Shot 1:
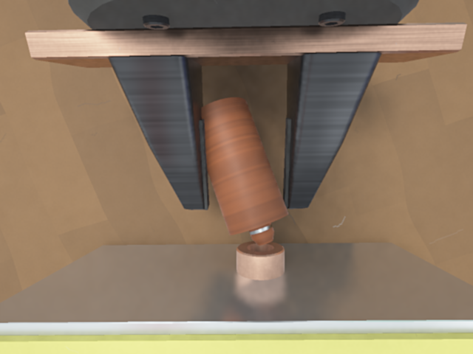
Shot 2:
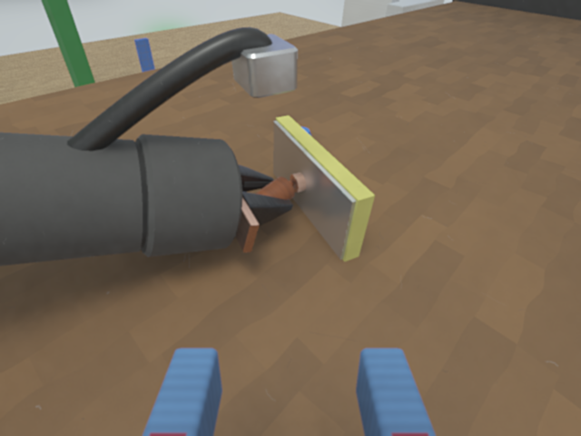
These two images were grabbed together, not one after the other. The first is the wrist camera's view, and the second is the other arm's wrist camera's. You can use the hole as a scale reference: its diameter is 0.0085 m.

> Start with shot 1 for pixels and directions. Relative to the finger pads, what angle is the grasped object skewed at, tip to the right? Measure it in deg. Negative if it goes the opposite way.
19
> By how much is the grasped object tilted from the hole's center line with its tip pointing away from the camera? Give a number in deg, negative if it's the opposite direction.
-8
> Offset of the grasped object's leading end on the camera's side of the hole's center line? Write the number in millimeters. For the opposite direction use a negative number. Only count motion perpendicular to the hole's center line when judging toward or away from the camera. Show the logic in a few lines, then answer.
Shot 1: tip at (265, 242), hole at (260, 247)
Shot 2: tip at (291, 183), hole at (293, 183)
Let g be the gap along the axis, d the offset away from shot 1's camera, and s the offset to the right in shot 1
s ≈ 1.7 mm
In shot 1 it looks 1.5 mm out along the axis: 0.95 g + 0.31 d = 1.5
In shot 2 it looks -0.7 mm across the axis (down is positive): 0.73 d - 0.68 s = -0.7
Solving: g = 1.4 mm, d = 0.6 mm
=> -0.6
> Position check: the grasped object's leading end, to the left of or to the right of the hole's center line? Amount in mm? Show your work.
Tip at (265, 242), hole at (260, 247)
Gap along the axis ≈ 1.4 mm
Pushed straight in, it lands at (265, 246)
Its miss has a component of 5.4 px to the right
Scale that way ≈ 3.19 px/mm
Offset = 5.4 / 3.19 = 1.7 mm
=> Right, 1.7 mm
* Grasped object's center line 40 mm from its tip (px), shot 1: (223, 126)
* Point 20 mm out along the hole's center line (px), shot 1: (259, 183)
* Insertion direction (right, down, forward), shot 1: [0.01, 1.00, 0.06]
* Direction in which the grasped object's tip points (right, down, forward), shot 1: [0.34, 0.94, -0.10]
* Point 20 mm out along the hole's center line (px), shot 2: (270, 189)
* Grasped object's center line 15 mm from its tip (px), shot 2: (277, 193)
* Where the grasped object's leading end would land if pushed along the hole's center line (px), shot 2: (292, 182)
